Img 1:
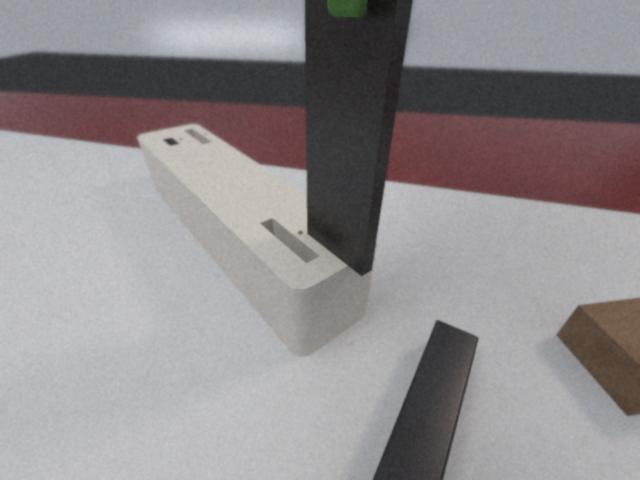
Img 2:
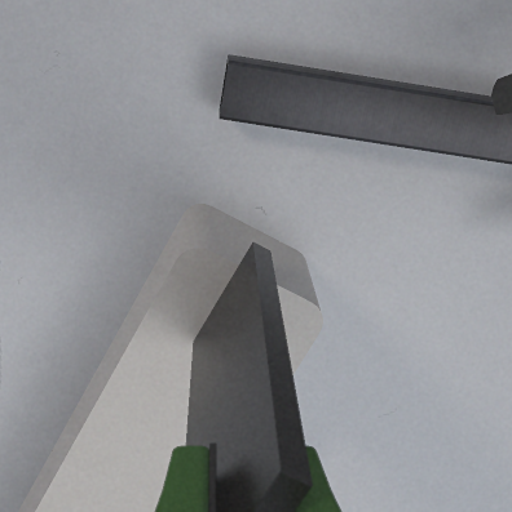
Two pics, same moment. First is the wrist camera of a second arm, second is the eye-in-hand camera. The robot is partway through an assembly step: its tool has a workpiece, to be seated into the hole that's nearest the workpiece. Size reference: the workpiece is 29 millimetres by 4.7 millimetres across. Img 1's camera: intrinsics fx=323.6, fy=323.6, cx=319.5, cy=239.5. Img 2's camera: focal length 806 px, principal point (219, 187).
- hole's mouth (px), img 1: (287, 238)
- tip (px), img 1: (337, 251)
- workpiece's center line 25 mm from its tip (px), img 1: (341, 188)
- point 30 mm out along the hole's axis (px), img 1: (283, 162)
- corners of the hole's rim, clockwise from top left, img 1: (259, 223), (272, 217), (320, 256), (306, 263)
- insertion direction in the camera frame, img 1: [-0.01, 0.79, 0.61]
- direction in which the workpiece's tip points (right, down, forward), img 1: [-0.01, 0.79, 0.61]
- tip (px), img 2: (231, 296)
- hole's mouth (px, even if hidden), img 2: (231, 370)
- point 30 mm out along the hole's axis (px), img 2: (233, 440)
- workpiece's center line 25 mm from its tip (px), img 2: (232, 344)
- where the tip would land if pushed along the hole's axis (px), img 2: (231, 296)
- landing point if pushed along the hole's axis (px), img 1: (337, 251)

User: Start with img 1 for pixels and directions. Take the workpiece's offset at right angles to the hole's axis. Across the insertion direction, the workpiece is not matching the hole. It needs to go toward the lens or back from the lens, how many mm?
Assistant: Back from the lens, 7.6 mm.

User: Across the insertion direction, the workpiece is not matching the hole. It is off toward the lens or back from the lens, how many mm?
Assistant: Toward the lens, 7.6 mm.

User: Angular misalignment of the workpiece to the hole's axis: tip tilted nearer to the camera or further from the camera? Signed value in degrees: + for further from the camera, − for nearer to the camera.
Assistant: 0

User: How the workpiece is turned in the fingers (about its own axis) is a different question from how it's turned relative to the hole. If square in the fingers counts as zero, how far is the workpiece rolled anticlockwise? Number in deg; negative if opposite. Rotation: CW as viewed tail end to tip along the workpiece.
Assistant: -29

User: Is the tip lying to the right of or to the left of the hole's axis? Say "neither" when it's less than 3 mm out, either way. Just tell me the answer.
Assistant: right

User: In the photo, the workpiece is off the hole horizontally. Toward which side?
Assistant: The right side

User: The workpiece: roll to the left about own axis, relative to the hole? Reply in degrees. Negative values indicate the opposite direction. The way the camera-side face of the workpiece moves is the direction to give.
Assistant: 1

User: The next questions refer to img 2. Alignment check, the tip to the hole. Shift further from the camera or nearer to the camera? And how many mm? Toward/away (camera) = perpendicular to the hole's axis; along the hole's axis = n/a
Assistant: 19.3 mm further
